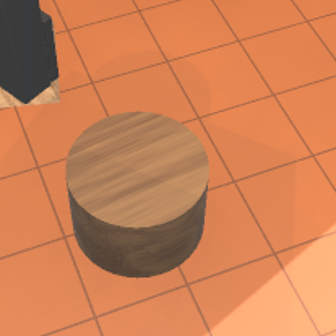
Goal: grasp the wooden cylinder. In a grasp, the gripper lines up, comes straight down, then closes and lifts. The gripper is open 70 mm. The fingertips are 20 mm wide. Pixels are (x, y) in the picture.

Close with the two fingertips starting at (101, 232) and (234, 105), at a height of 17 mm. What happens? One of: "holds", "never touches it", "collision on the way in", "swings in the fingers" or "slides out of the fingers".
collision on the way in
